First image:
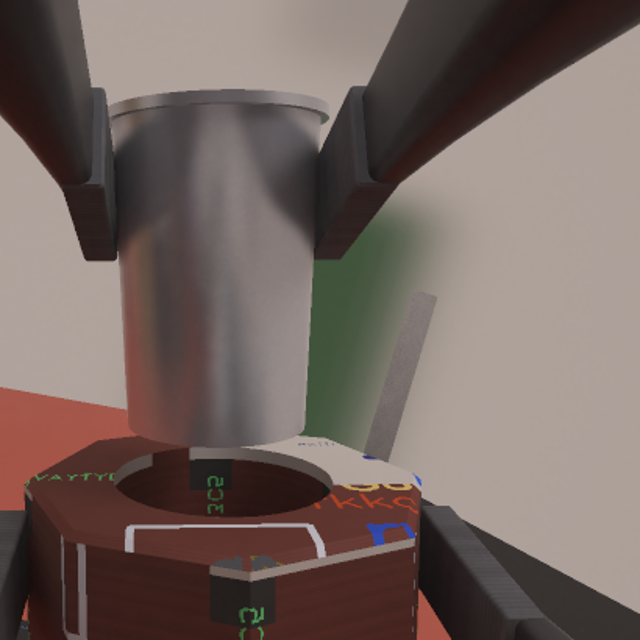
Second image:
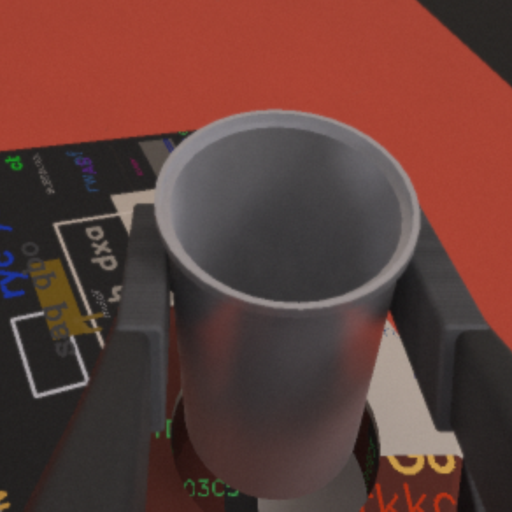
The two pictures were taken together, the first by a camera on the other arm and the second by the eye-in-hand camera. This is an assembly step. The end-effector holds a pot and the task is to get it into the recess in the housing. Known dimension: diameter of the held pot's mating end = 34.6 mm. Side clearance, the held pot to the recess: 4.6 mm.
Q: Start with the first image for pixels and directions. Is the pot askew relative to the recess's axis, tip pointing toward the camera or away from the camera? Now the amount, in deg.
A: 0°
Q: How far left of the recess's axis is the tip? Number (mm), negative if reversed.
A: 1.3
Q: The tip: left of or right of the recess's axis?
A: left
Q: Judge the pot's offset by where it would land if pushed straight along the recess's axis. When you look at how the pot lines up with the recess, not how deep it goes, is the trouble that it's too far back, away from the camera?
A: No
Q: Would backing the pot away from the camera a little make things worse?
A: No
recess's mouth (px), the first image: (221, 476)
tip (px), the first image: (215, 423)
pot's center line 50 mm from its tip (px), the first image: (214, 166)
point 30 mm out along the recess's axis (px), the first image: (222, 329)
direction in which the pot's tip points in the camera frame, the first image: [0.01, 0.99, 0.10]
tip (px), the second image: (270, 408)
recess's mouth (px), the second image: (274, 430)
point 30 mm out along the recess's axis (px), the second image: (281, 342)
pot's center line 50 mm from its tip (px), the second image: (282, 238)
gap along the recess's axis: 11.6 mm
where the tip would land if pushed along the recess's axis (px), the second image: (268, 440)
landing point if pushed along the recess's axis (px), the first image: (215, 480)
